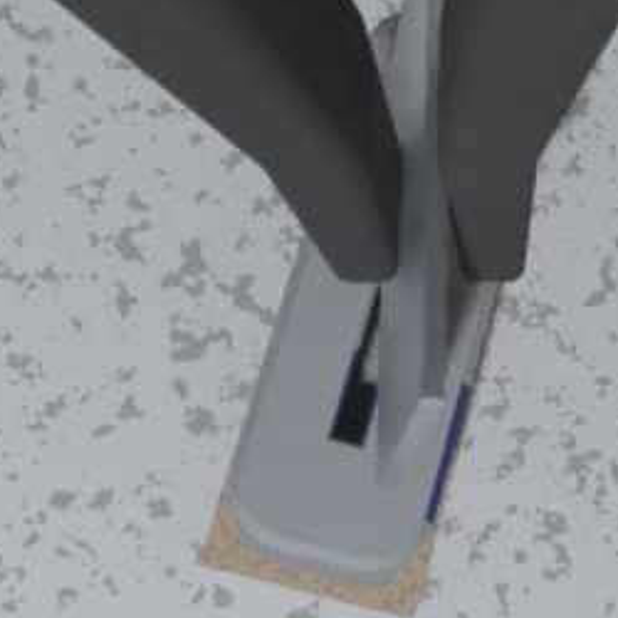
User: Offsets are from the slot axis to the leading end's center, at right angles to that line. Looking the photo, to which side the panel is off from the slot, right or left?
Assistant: Left

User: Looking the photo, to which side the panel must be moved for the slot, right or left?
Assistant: Right

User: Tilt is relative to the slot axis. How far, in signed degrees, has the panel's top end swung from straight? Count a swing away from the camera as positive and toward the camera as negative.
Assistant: +2°

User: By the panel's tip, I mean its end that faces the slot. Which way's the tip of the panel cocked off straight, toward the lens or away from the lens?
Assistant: Toward

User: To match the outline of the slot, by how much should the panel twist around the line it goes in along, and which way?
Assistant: Clockwise, 14°.

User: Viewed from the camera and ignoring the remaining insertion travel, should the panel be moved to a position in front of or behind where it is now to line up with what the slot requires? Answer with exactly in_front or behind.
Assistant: behind
